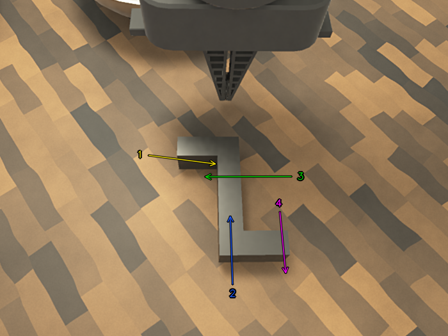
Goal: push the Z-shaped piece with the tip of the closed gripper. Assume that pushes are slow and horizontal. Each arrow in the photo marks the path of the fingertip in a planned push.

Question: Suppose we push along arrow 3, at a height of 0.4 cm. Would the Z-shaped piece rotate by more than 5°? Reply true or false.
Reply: true
